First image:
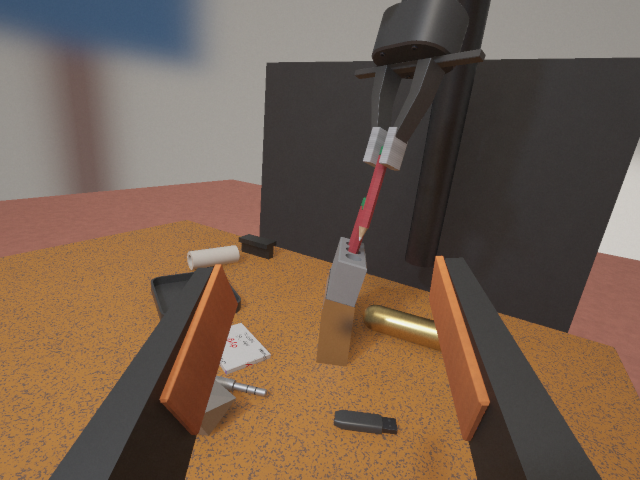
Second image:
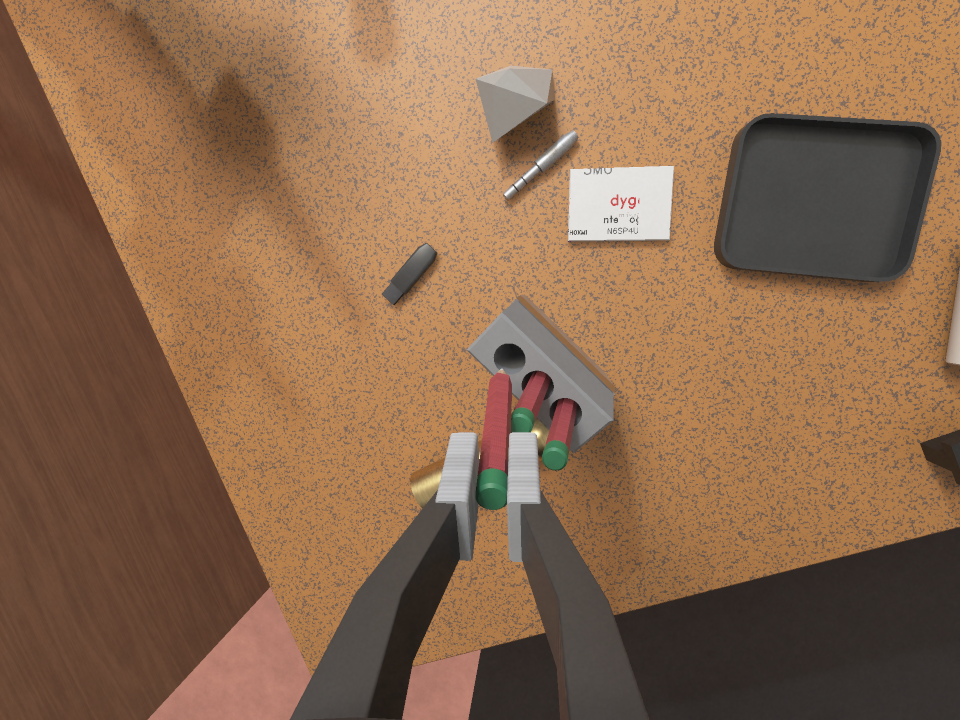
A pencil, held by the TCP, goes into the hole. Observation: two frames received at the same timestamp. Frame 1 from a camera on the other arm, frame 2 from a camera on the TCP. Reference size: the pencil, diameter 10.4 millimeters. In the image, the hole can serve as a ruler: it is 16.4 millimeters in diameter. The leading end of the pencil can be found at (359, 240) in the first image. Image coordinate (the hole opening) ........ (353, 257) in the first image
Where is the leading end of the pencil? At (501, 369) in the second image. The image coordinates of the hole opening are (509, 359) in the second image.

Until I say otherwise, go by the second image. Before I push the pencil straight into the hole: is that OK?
Not yet. Tilt the pencil's back end 10.1° left and 8.5° up in the image, pivoting on its leading end. Then slide it straight in.
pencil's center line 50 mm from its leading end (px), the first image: (374, 190)
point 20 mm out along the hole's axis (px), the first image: (359, 238)
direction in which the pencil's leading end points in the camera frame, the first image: [-0.27, 0.96, 0.08]
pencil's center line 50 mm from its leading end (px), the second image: (497, 426)
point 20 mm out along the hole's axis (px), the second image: (501, 370)
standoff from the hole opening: 0.0178 m
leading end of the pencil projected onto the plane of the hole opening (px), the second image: (509, 359)
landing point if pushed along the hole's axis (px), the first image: (353, 257)
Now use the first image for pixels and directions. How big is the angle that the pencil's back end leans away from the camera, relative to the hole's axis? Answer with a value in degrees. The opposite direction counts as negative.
13.2
